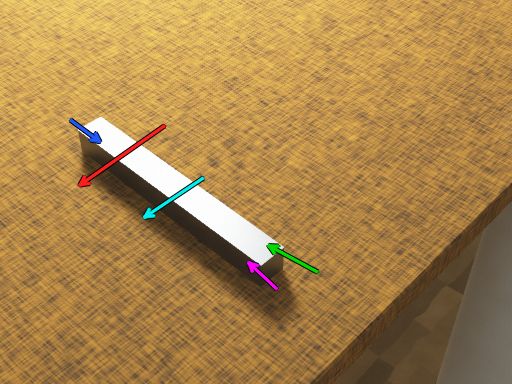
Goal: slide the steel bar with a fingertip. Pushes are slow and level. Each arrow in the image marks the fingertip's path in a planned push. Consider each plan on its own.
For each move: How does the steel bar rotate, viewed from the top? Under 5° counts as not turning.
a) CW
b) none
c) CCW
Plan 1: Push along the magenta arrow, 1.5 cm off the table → b
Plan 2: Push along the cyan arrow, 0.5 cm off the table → c
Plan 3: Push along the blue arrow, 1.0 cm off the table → b
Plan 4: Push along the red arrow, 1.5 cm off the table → c
